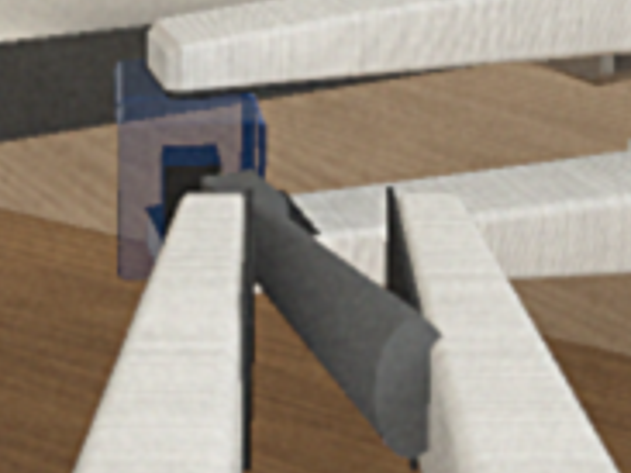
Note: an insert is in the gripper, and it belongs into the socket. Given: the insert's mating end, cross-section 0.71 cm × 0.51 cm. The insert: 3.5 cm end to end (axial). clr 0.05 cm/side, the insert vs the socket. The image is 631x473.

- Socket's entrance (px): (192, 202)
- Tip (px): (226, 209)
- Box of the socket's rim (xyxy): [163, 164, 222, 239]
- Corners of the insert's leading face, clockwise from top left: (200, 176), (250, 168), (253, 240), (202, 250)
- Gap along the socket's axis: 1.1 cm
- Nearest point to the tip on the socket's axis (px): (201, 250)
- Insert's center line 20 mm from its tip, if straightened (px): (254, 321)
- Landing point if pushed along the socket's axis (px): (215, 164)
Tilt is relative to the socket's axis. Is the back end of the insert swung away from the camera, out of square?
No
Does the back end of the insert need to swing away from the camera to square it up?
Yes
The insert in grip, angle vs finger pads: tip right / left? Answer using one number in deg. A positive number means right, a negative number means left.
-22.5
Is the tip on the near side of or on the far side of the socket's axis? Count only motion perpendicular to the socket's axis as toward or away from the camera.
Near side
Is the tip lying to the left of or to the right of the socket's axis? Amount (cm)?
0.3 cm right
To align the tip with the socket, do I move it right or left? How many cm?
0.3 cm left
